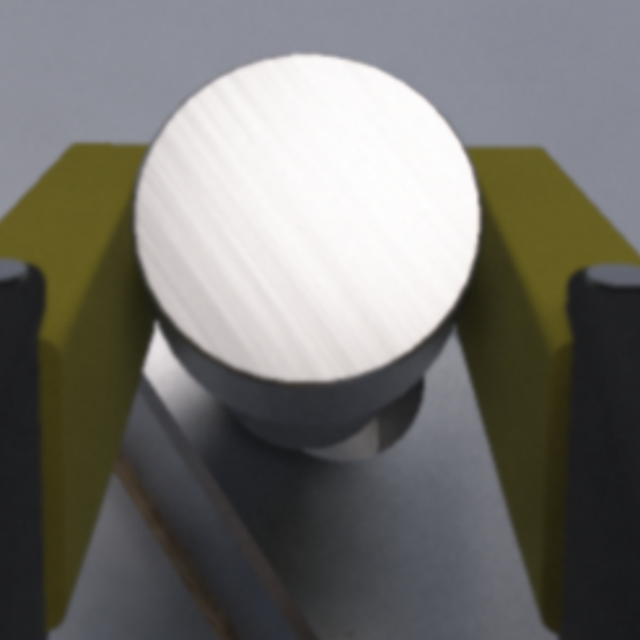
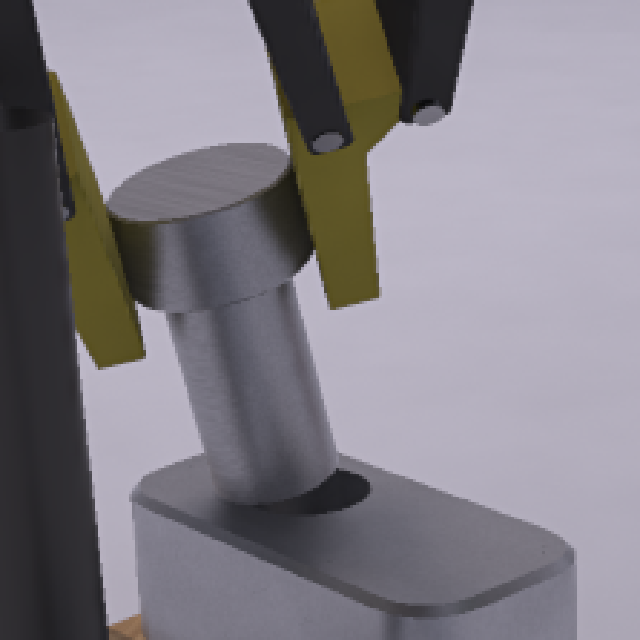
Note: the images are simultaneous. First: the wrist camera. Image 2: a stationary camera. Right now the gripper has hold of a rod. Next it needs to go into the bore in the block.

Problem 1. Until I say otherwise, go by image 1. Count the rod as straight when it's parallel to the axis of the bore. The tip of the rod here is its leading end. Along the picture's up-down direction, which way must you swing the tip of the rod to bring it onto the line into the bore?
Downward
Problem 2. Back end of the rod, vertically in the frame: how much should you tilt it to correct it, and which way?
6°, up
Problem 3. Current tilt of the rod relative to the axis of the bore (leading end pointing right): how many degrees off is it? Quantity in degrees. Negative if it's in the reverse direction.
+11
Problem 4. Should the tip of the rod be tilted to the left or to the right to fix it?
The tip should be tilted to the left.
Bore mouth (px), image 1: [339, 372]
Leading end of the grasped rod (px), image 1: [305, 358]
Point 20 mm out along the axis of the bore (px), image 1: [376, 316]
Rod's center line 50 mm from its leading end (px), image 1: [306, 227]
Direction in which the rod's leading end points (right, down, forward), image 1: [-0.01, 0.44, 0.90]
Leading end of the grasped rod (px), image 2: [275, 471]
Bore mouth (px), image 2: [306, 490]
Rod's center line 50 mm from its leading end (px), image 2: [204, 207]
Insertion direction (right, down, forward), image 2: [0.07, 0.95, 0.30]
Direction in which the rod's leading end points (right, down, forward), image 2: [0.26, 0.89, 0.38]
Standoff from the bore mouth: 4 mm
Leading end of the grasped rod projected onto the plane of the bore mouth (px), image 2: [276, 492]
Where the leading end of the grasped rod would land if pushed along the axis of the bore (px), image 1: [299, 369]
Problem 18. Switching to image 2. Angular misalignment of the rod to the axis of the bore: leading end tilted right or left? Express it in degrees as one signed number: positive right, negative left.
+10
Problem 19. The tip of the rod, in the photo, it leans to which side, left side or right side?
right
